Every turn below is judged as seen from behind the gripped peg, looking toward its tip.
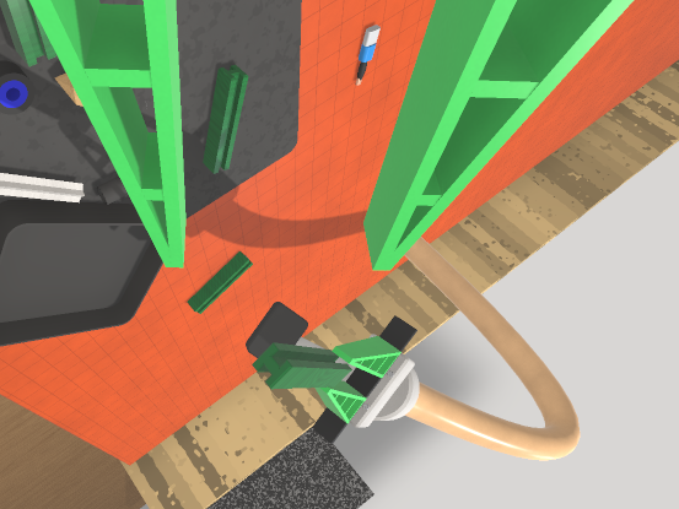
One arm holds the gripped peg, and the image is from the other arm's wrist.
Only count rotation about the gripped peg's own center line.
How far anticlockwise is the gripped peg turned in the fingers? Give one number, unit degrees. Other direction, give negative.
12
